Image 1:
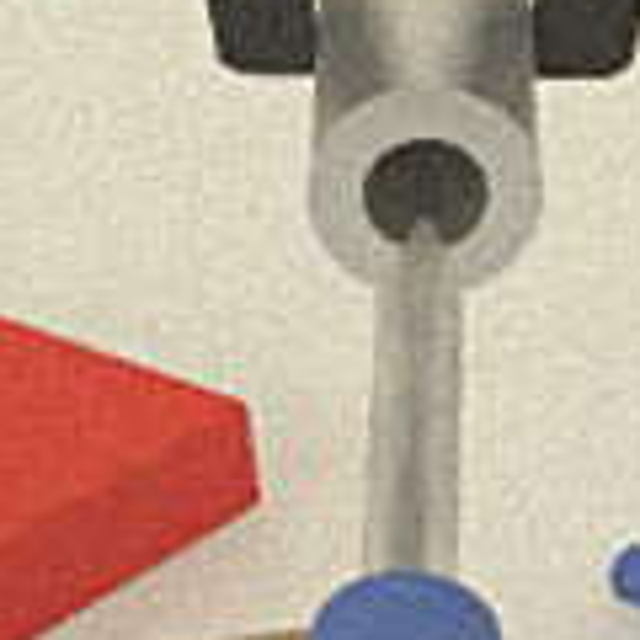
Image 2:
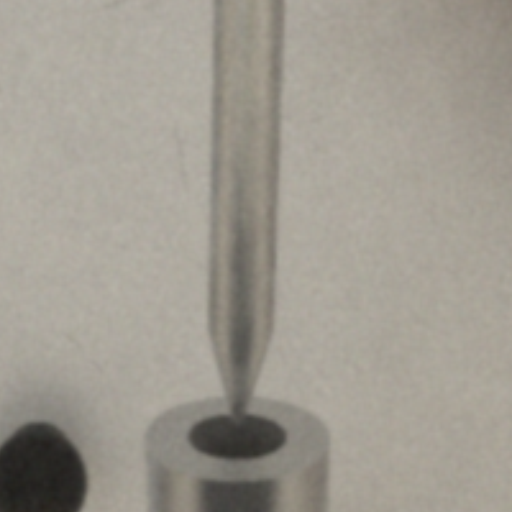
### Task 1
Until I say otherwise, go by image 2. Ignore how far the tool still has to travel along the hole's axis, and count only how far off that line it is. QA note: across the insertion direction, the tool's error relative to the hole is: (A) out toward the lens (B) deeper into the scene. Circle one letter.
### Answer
B

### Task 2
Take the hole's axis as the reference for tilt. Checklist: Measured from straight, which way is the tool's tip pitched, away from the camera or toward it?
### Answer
The tip is pitched 6° toward the camera.
